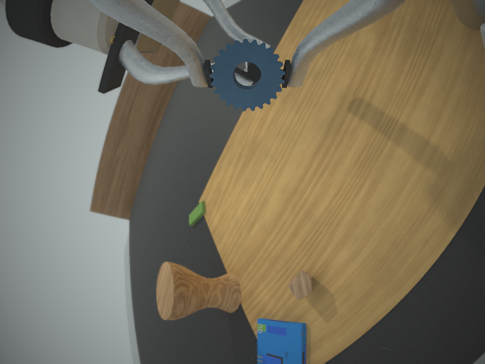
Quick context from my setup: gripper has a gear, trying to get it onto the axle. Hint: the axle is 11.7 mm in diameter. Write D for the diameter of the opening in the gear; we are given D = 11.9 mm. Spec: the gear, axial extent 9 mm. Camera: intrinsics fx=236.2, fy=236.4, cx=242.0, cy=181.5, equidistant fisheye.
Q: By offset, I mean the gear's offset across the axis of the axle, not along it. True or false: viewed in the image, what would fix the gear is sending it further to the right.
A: True

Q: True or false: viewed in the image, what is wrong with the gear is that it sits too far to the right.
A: False

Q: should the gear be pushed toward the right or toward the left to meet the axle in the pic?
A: toward the right
